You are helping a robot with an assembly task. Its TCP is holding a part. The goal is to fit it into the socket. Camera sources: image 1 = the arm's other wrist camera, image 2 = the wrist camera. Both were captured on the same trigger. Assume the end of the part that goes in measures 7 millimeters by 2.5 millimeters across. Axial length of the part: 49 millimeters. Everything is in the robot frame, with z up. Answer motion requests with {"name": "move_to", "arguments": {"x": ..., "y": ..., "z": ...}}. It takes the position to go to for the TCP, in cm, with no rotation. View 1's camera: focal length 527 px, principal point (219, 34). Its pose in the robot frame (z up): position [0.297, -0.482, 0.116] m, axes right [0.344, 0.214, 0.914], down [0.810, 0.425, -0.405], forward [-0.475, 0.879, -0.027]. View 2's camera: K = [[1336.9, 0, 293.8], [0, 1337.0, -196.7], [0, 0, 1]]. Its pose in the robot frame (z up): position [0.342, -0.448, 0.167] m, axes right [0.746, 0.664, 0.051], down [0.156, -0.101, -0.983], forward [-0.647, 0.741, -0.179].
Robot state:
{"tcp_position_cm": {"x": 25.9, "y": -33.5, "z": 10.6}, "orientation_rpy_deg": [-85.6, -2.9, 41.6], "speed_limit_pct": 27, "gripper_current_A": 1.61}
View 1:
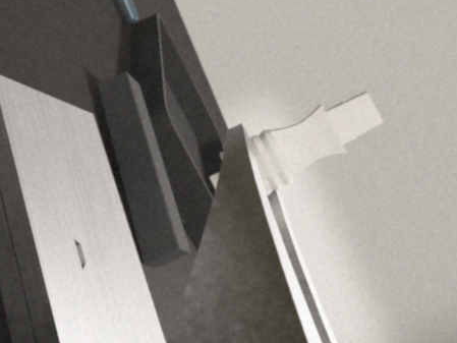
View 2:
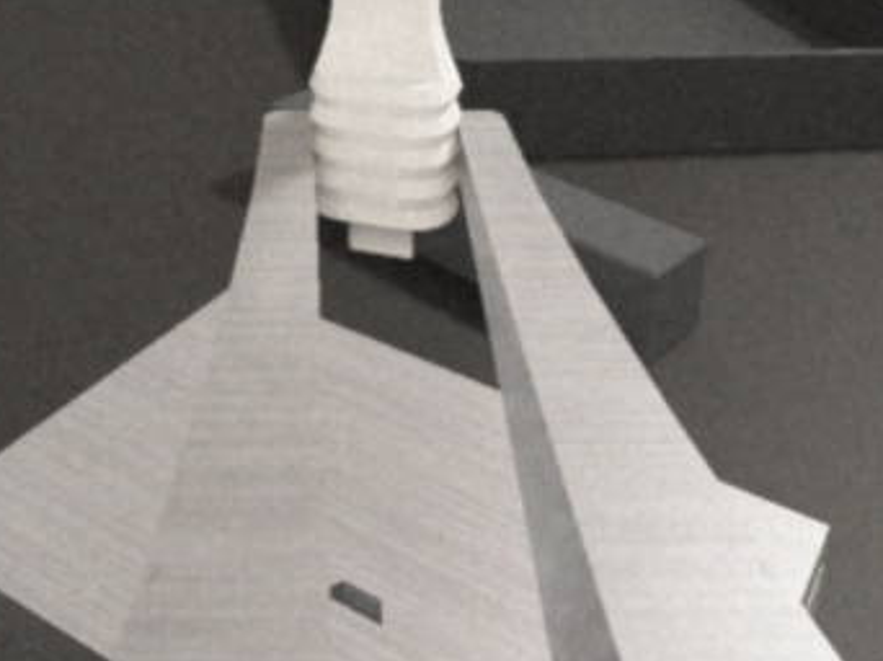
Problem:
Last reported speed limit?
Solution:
27%
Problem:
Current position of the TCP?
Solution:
{"x": 25.9, "y": -33.5, "z": 10.6}
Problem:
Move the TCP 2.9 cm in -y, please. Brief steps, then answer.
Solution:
Now at {"x": 25.9, "y": -33.5, "z": 10.6}
Move by {"x": 0.0, "y": -2.9, "z": 0.0}
x: 25.9 + 0.0 = 25.9
y: -33.5 - 2.9 = -36.4
z: 10.6 + 0.0 = 10.6
So: {"name": "move_to", "arguments": {"x": 25.9, "y": -36.4, "z": 10.6}}
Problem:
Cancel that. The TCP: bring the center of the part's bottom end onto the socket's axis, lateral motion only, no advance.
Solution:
{"name": "move_to", "arguments": {"x": 26.2, "y": -34.0, "z": 10.6}}
